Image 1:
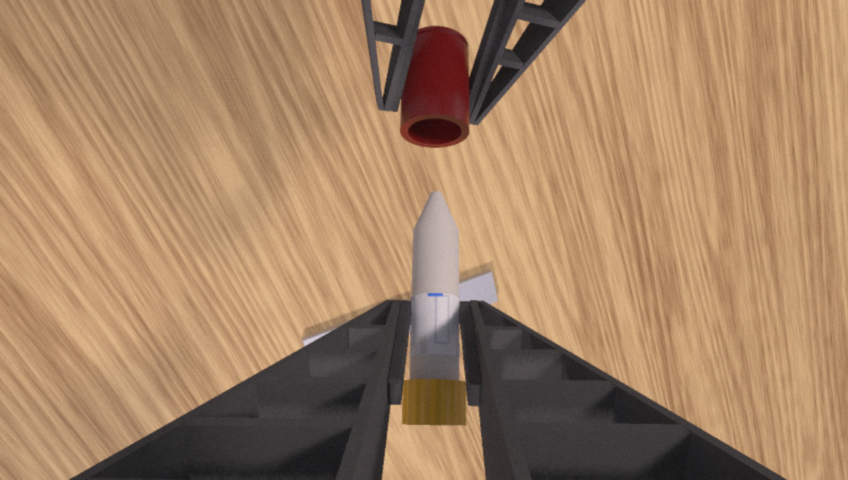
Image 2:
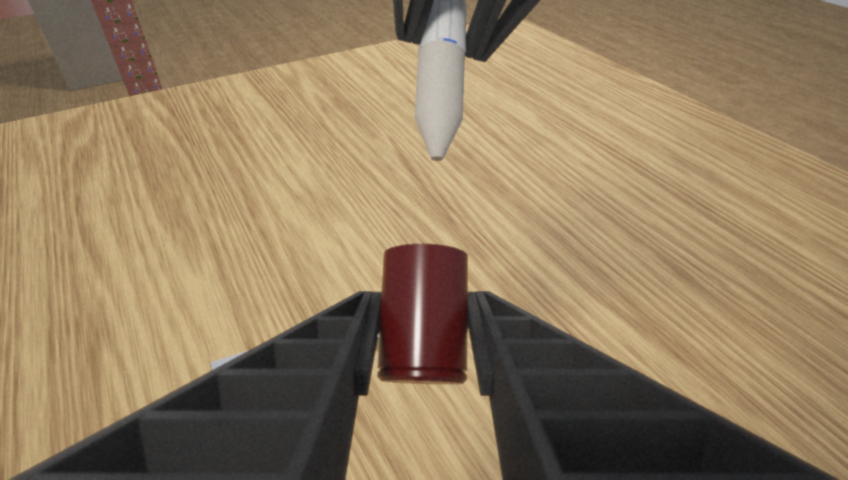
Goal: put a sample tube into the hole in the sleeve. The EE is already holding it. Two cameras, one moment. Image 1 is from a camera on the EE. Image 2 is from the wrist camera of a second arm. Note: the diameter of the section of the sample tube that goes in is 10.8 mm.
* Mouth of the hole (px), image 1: [434, 132]
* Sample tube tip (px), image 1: [436, 193]
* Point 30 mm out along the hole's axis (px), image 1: [433, 241]
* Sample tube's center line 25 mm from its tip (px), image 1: [435, 295]
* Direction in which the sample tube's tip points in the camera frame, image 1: [0.02, -0.94, 0.33]
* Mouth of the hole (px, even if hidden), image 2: [425, 255]
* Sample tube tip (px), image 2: [436, 158]
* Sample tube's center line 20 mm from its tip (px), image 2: [440, 77]
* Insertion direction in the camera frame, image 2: [-0.03, 0.95, -0.30]
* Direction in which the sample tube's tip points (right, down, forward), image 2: [-0.05, 0.96, -0.26]
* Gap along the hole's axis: 20.1 mm
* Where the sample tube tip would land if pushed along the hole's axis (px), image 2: [434, 247]
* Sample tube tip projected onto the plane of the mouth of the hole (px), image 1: [436, 118]
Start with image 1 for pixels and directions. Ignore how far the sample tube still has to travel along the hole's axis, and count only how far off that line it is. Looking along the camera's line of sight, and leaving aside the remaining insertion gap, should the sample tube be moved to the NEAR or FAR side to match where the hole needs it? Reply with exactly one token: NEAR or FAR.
FAR
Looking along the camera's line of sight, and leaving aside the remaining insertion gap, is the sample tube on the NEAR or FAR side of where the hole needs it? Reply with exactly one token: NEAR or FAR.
NEAR
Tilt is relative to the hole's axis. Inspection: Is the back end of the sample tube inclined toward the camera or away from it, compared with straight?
The back end is inclined 3° toward the camera.
